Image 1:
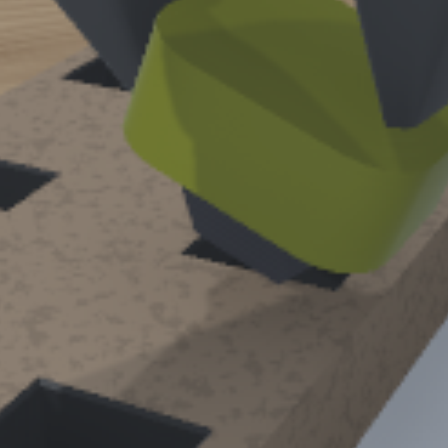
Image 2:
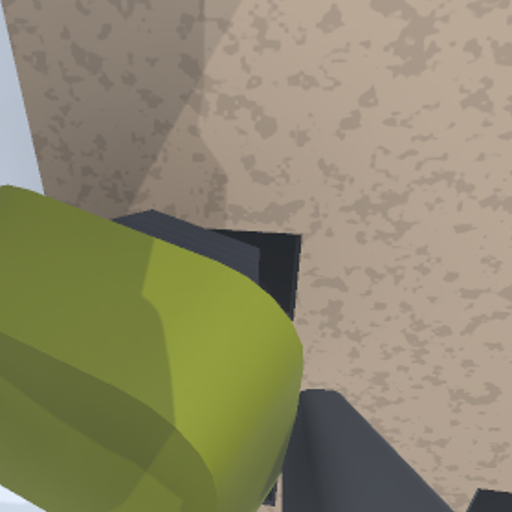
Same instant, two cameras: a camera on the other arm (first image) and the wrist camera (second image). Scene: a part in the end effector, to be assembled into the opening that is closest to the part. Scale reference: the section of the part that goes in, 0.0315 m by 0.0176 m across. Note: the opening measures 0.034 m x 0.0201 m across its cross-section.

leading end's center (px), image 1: x=249, y=246
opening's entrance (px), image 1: x=279, y=248
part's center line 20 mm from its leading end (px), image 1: x=280, y=171
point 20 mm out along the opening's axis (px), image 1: x=279, y=163
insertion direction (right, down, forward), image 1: [-0.01, 0.90, 0.43]
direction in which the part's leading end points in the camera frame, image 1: [-0.32, 0.78, 0.54]
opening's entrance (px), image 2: x=198, y=272
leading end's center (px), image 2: x=204, y=253
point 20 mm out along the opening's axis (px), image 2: x=179, y=355
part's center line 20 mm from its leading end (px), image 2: x=142, y=330
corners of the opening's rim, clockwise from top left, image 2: x=104, y=226, x=295, y=238, x=288, y=317, x=116, y=302
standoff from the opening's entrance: 4.8 mm
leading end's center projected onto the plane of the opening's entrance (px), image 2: x=208, y=233
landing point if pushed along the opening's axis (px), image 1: x=249, y=267
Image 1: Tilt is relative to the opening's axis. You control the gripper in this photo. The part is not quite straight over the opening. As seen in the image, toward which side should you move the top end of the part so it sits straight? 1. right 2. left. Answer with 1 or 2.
2
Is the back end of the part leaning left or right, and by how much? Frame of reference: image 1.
Right, 18°
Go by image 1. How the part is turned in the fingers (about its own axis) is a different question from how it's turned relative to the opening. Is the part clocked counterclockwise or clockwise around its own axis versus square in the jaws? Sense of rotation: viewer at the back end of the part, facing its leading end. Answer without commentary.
counterclockwise
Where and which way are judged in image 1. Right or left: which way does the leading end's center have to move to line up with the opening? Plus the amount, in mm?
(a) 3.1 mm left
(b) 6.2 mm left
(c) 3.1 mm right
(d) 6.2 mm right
d
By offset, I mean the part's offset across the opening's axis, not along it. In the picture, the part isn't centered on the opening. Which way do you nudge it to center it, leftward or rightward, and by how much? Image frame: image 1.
Rightward, 6.2 mm
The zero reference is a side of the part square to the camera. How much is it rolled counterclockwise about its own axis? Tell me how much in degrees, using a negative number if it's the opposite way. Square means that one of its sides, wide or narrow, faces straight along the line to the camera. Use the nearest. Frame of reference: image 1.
-16
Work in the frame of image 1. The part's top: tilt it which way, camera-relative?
Away from the camera.
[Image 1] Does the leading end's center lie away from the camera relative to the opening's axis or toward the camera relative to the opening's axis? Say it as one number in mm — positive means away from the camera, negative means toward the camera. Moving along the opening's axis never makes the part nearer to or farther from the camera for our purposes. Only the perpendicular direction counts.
-7.8
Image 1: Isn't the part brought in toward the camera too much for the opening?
Yes
